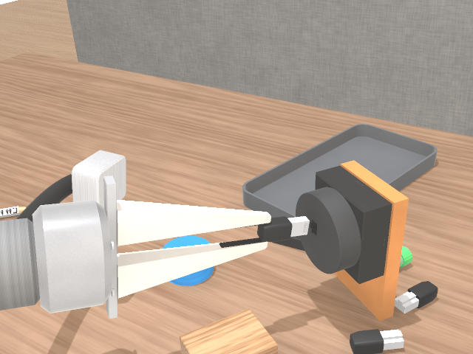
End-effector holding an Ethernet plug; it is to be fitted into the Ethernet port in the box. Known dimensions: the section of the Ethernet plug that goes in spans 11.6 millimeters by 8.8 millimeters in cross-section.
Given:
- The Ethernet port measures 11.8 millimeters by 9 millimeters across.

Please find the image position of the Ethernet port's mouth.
(314, 228)
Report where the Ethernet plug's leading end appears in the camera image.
(306, 225)
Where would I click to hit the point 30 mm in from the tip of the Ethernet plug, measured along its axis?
(268, 230)
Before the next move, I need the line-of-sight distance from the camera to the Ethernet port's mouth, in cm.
39.9 cm
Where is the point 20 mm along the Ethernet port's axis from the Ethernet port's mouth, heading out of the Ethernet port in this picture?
(289, 236)
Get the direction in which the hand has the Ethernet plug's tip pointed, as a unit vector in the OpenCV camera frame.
[0.93, -0.08, 0.36]
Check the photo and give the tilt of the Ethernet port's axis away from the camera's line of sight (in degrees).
63.7°
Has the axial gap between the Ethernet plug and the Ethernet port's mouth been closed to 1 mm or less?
No
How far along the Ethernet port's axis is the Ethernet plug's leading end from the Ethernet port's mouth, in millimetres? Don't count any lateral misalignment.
5 mm
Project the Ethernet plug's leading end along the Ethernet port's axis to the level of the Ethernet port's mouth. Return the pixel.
(313, 223)
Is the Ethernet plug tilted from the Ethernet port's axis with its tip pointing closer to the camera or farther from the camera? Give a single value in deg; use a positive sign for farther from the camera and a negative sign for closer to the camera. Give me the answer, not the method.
+2.4
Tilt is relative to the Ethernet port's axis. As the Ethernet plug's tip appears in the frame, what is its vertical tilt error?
Tip tilted down
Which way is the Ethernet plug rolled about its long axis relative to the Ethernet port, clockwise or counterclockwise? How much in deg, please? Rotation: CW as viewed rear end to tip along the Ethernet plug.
Unclear from this view: somewhere between 13.0° clockwise and 16.0° counterclockwise. I'd look again from closer, or from another side.
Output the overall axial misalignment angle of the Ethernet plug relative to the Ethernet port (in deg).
9.0°
